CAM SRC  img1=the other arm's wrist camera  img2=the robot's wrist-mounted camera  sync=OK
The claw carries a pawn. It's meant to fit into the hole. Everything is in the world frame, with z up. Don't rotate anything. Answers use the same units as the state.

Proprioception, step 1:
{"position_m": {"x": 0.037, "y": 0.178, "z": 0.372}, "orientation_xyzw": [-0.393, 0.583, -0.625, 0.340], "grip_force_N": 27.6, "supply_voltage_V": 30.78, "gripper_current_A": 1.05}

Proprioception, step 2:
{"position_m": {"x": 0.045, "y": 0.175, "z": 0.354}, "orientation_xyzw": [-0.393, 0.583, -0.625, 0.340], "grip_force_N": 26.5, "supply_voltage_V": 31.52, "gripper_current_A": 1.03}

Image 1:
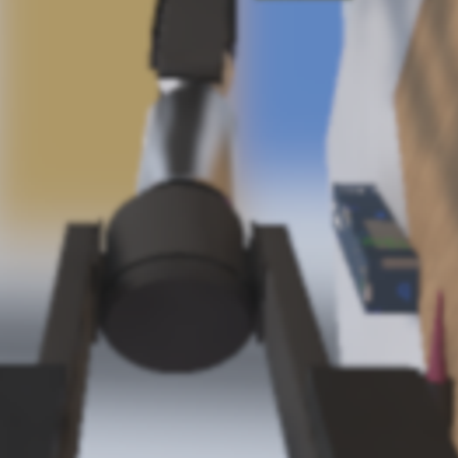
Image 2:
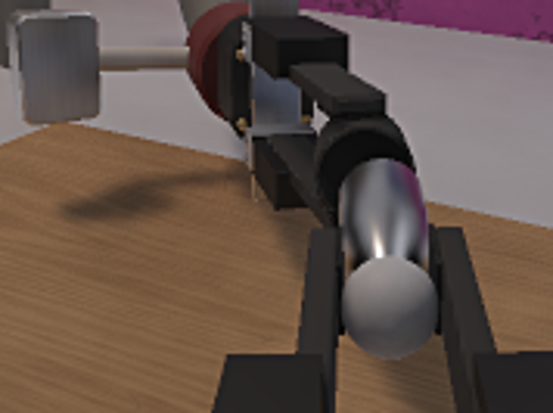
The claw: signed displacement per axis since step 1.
{"x": 0.008, "y": -0.003, "z": -0.018}
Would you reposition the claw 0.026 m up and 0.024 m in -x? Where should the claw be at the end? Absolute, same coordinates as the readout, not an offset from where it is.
{"x": 0.021, "y": 0.175, "z": 0.380}
